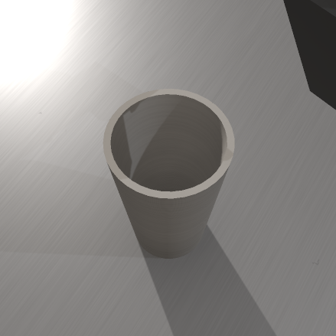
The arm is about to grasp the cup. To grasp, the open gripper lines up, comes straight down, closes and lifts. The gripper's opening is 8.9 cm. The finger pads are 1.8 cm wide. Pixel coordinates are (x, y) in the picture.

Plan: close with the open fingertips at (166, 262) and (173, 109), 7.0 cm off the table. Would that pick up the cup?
Yes
